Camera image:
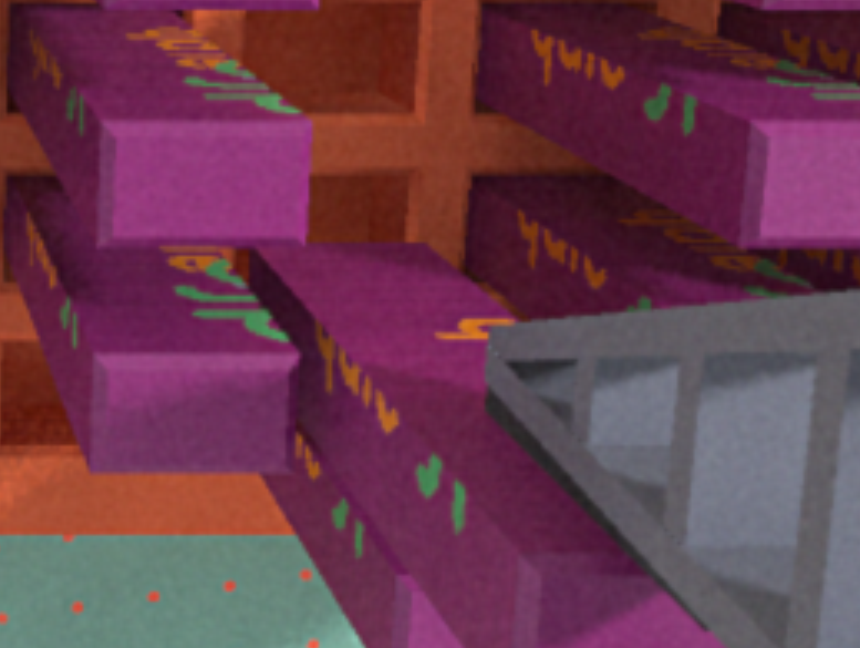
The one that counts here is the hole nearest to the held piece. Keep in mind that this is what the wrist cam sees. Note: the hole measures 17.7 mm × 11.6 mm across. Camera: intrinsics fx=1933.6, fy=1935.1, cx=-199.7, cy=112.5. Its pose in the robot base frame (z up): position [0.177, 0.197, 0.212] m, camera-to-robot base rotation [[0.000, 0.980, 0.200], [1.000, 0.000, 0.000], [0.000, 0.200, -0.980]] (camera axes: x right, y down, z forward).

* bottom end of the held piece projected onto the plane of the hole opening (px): (266, 220)
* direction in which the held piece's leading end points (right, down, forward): [0.00, -0.20, 0.98]

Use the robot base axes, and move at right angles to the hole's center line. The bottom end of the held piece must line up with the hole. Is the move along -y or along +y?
+y
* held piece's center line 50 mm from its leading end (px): (539, 512)

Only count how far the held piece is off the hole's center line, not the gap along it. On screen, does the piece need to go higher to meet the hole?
No

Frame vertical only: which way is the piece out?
Toward the top

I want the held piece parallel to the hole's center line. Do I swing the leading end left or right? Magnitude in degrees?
0°
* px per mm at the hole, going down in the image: 9.5
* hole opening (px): (323, 230)
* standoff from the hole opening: 24.5 mm

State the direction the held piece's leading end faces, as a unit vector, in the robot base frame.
[0.00, 0.00, -1.00]

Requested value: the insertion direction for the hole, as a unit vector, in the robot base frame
[0.00, 0.00, -1.00]
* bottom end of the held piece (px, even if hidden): (331, 289)

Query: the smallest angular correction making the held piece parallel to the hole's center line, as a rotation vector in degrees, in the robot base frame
[0, 0, 0]
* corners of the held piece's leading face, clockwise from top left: (257, 249), (408, 249), (403, 329), (254, 329)
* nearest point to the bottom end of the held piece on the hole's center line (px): (395, 301)

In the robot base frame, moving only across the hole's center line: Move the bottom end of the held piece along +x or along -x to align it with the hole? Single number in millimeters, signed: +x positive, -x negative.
1.1
